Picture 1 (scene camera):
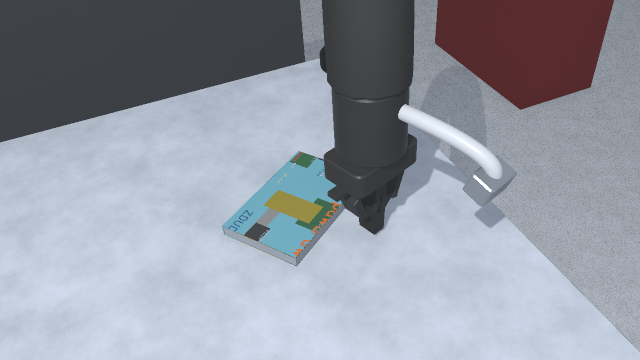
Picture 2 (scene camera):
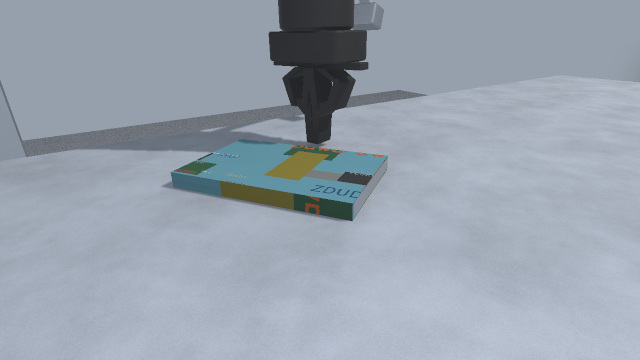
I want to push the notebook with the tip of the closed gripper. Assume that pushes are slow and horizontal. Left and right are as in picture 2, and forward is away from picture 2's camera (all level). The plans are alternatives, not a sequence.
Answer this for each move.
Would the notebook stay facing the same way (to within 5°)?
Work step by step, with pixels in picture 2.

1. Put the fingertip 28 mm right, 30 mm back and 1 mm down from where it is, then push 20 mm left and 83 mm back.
Center of mass: [284, 170]
Path: [348, 150] to [329, 186]
Looking along the push, its line passes 41 mm left of the center of mass.
Pushing on the left turns it clockwise.
Answer: No

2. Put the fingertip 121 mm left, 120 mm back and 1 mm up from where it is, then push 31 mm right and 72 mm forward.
Center of mass: [284, 170]
Path: [147, 191] to [217, 157]
Looking along the push, its line passes 72 mm left of the center of mass.
Pushing on the left turns it clockwise.
Answer: No

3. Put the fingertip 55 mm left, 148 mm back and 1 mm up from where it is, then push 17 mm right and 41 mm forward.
Center of mass: [284, 170]
Path: [232, 208] to [268, 182]
The line of the push goes through the center of mass.
That leaves almost no lever to turn it.
Answer: Yes

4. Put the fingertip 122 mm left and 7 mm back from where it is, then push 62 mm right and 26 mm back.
Center of mass: [284, 170]
Path: [196, 144] to [253, 151]
Looking along the push, its line passes 33 mm left of the center of mass.
Pushing on the left turns it clockwise.
Answer: No

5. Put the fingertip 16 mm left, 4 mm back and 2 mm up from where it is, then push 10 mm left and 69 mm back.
Center of mass: [284, 170]
Path: [303, 140] to [287, 164]
The line of the push goes through the center of mass.
That leaves almost no lever to turn it.
Answer: Yes
